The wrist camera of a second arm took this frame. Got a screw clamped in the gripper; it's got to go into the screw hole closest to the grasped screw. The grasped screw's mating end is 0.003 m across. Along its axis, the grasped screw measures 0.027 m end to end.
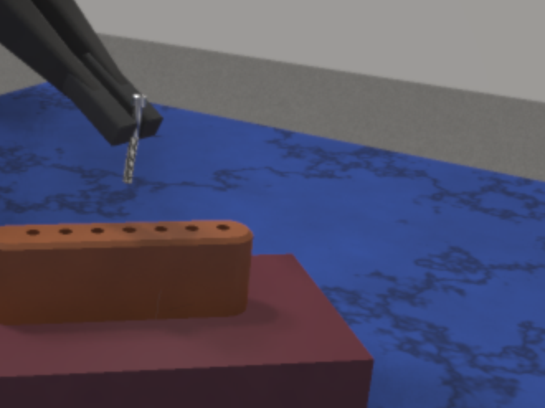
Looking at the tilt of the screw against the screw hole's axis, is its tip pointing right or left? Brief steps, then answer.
Tip at (127, 182)
20 mm back along its center line: (136, 119)
If it were straight, that would be at (129, 120)
The difference has a component of 7.1 px right
At about 3.28 px/mm, that's 7.1 / 3.28 = 2.2 mm
Its upper end leans asin(2.2 / 20) = 6° that way, so its tip points left
Answer: Left
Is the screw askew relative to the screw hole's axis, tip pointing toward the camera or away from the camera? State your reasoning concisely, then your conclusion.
If it were straight, the screw would be seen about 70° from end-on
It's seen about 75° from end-on
Its upper end leans 75 - 70 = 5° away from the camera, so its tip points toward the camera
Answer: Toward
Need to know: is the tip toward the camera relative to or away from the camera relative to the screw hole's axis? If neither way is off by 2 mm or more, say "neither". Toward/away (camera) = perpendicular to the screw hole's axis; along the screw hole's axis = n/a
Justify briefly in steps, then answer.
Tip at (127, 182), screw hole at (129, 229)
Gap along the axis ≈ 16.2 mm
Pushed straight in, it lands at (125, 229)
Its miss has a component of 0.1 px toward the camera
Scale that way ≈ 1.24 px/mm
Offset = 0.1 / 1.24 = 0.1 mm
Answer: neither
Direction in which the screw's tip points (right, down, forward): [-0.14, 0.96, 0.25]
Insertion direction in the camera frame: [-0.03, 0.94, 0.34]
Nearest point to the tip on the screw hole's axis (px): (131, 182)
